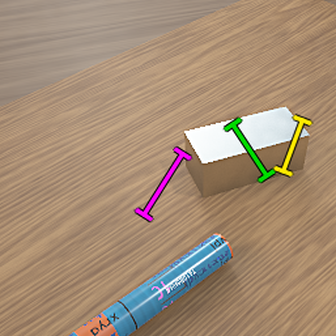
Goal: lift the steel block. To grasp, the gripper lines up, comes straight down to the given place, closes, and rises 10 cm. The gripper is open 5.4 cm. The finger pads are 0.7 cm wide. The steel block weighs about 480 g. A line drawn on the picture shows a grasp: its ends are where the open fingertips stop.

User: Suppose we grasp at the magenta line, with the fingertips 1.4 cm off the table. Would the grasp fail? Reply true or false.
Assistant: true
